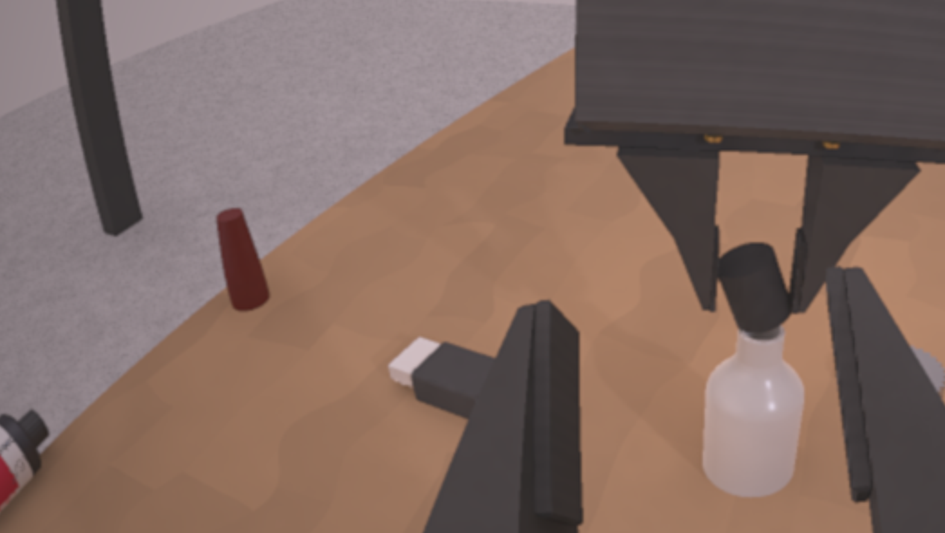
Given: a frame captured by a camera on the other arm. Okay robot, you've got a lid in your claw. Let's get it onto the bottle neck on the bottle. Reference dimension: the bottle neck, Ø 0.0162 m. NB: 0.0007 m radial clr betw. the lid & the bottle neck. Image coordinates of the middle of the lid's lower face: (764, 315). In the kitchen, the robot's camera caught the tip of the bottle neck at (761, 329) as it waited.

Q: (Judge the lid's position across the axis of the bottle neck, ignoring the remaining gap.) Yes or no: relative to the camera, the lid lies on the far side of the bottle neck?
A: Yes
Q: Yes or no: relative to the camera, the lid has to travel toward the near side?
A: Yes
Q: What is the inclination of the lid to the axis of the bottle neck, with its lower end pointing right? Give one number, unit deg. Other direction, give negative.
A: 21
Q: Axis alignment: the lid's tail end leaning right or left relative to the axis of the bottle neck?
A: Left
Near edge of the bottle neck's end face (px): (760, 343)
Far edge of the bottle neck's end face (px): (762, 316)
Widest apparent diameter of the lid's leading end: 59 px
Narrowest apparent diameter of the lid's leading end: 34 px
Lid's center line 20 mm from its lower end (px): (747, 267)
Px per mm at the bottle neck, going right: 2.9
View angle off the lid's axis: 55°
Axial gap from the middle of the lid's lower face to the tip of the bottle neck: 4.7 mm
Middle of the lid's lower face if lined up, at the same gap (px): (762, 318)
